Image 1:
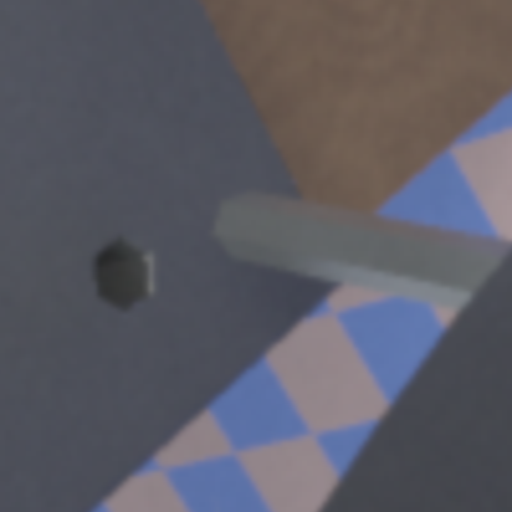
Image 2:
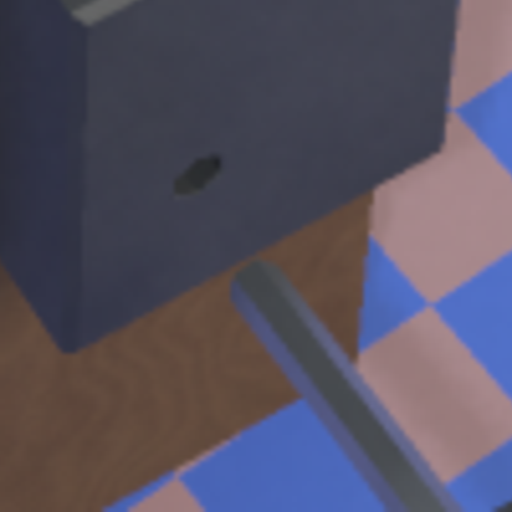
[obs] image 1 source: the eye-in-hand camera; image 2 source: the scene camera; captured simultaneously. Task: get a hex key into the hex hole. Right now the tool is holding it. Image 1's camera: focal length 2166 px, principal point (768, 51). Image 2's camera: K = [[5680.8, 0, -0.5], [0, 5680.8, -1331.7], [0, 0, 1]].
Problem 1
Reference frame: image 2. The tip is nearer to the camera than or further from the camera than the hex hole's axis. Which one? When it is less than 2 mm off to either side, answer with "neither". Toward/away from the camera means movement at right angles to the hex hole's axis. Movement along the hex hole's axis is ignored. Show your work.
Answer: Image 2: tip at (251, 280), hex hole at (198, 177)
Image 1: tip at (240, 223), hex hole at (123, 274)
Let g be the gap along the axis, d the offset away from image 2's camera, and s the offset to the right in image 2
s ≈ -1.8 mm
In image 2 it looks 13.2 mm out along the axis: 0.91 g + 0.41 d = 13.2
In image 1 it looks -2.8 mm across the axis (down is positive): -0.66 d - 0.75 s = -2.8
Solving: g = 11.7 mm, d = 6.3 mm
Answer: Further
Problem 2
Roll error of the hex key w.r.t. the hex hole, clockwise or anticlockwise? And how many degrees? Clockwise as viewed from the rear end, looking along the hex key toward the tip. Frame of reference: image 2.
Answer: 14° clockwise
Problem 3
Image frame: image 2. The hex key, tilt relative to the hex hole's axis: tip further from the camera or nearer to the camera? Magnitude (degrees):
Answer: 20° further
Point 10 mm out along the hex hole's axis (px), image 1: (190, 261)
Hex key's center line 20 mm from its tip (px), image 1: (344, 245)
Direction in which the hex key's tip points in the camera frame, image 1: [-0.67, -0.04, 0.74]
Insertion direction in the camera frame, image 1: [-0.82, 0.18, 0.54]
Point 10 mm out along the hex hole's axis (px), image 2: (244, 242)
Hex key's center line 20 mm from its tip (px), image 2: (330, 384)
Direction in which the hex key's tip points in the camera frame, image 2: [-0.42, -0.37, 0.83]
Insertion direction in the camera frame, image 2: [-0.52, -0.60, 0.61]
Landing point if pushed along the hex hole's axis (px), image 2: (198, 204)
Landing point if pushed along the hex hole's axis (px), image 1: (163, 239)
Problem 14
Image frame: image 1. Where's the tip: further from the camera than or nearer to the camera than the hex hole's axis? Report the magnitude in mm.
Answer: 5.9 mm further
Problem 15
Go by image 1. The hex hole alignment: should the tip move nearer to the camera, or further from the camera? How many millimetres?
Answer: 5.9 mm nearer
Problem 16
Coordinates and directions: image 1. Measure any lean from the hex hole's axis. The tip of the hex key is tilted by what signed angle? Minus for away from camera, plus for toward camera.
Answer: -16°
